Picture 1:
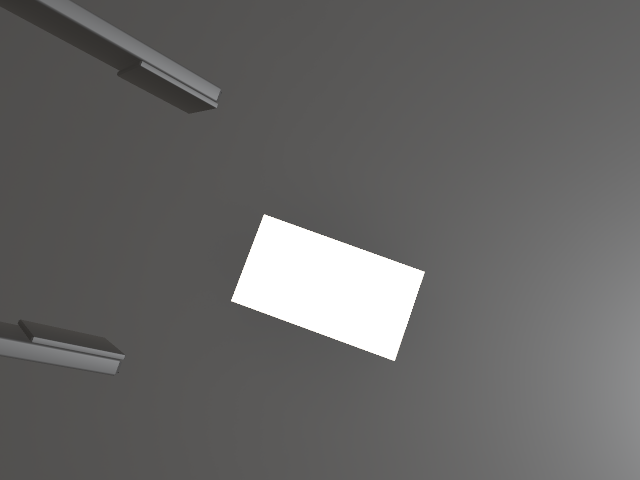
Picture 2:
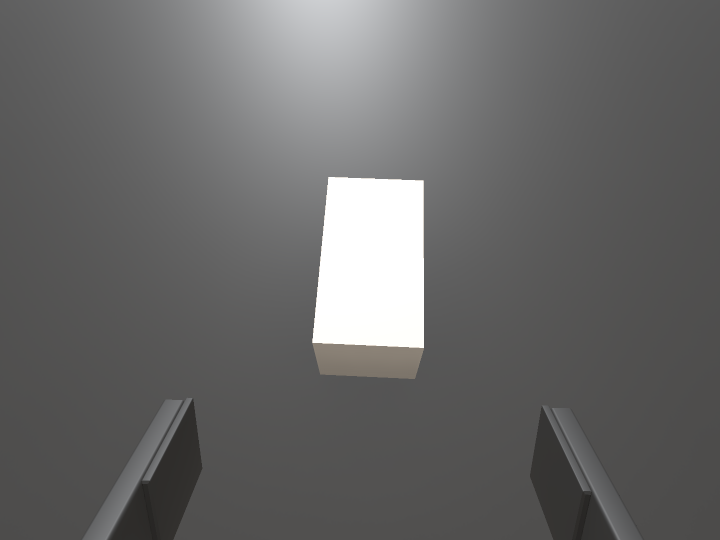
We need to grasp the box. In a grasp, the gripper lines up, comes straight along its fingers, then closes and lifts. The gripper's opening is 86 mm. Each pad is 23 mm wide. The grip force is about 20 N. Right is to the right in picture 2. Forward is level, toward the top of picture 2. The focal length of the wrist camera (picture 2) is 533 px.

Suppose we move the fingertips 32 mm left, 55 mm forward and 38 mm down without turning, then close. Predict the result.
A finger hits the box on the way in.

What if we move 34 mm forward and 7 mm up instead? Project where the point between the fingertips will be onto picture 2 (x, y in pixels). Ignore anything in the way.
(365, 303)
